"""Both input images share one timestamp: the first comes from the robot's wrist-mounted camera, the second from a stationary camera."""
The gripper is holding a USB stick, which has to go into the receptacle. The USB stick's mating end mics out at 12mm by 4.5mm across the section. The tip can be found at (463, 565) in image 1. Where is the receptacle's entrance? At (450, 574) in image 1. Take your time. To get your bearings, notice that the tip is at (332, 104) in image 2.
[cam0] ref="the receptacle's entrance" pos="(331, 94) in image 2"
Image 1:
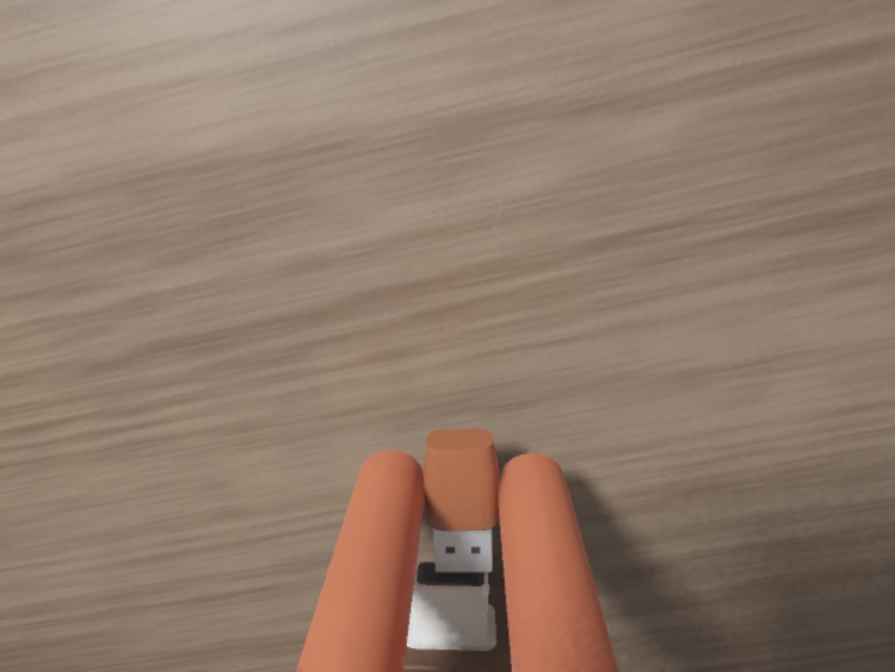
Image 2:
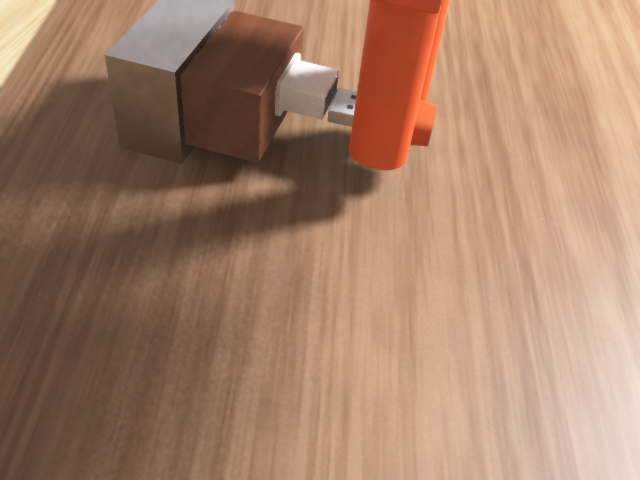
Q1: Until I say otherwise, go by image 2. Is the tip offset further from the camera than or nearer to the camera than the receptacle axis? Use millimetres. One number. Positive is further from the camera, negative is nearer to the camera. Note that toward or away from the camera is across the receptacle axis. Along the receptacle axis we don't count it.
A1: -1.5

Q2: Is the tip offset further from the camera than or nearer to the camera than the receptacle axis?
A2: Nearer

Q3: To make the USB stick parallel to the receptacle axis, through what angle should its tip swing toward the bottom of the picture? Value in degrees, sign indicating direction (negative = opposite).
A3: -1

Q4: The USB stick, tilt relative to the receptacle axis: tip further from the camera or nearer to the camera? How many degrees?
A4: 2 deg nearer

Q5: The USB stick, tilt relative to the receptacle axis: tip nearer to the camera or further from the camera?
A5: Nearer

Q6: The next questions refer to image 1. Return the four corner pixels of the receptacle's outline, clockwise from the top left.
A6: (422, 564), (480, 566), (480, 583), (420, 581)

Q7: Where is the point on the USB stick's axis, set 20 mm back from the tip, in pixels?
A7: (461, 484)

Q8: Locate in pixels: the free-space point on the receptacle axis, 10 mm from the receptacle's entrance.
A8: (451, 534)

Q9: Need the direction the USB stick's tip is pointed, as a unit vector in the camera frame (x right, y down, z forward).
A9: [0.04, 0.95, 0.32]

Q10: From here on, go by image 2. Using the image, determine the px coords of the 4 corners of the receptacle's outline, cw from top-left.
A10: (337, 76), (336, 90), (324, 113), (325, 99)

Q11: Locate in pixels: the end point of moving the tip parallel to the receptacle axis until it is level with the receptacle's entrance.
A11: (328, 103)

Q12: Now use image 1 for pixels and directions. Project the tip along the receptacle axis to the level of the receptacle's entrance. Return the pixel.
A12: (463, 570)

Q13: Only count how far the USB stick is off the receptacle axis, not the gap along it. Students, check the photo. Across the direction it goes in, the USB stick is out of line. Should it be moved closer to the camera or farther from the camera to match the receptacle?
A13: Closer

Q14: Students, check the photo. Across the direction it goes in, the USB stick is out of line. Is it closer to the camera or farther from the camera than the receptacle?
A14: Farther
